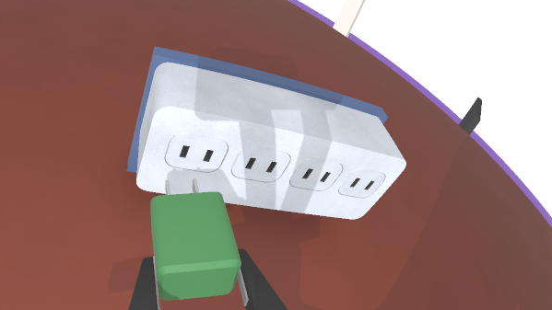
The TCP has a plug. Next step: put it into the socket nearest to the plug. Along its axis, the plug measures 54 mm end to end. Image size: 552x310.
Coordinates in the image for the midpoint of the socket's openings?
(196, 153)

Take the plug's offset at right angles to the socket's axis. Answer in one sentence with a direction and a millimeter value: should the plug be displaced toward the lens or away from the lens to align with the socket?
It should be displaced 1.4 mm away from the lens.

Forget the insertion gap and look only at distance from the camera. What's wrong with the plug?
Too close to the camera.

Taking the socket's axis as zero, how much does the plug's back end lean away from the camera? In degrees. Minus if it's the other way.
-4.2

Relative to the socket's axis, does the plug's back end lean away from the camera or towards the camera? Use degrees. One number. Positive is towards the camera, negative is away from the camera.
4.2

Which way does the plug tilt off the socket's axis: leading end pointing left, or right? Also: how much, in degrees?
left, 6.0°

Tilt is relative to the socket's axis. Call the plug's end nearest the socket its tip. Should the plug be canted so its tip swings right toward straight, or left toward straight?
Right

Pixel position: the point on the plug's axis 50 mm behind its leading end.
(197, 275)

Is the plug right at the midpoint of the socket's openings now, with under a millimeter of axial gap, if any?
no

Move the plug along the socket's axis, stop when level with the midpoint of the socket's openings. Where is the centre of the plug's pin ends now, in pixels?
(179, 153)

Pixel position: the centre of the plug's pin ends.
(180, 183)

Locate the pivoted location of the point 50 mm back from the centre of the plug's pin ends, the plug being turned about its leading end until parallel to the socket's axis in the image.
(183, 281)

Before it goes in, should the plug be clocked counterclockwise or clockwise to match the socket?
clockwise

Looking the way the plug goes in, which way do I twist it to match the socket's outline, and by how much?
Clockwise, 13.0°
